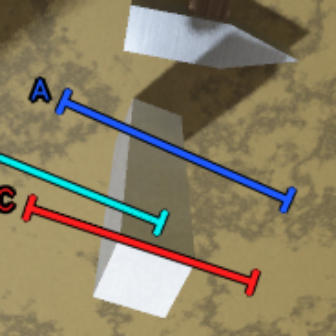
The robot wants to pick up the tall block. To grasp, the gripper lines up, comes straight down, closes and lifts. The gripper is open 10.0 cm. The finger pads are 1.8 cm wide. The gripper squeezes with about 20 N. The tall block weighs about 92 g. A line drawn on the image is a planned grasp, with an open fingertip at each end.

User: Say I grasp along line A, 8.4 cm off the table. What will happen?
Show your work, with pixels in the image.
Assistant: Open fingertips: (63, 101) and (287, 200)
Way in: clear.
Between the pads: nothing. They close 0.8 cm to the side of it.
Answer: The fingers miss it, and close on air.
